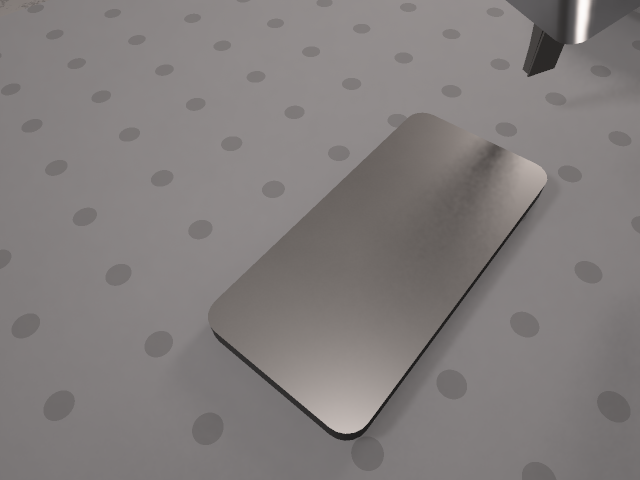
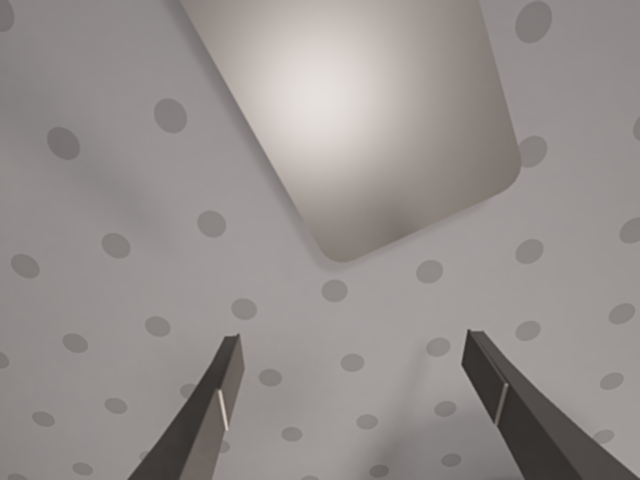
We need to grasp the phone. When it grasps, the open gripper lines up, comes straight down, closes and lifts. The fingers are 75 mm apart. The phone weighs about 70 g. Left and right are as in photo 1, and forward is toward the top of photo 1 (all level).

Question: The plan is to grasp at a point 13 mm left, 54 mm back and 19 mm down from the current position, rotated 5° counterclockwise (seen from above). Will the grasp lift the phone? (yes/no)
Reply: no
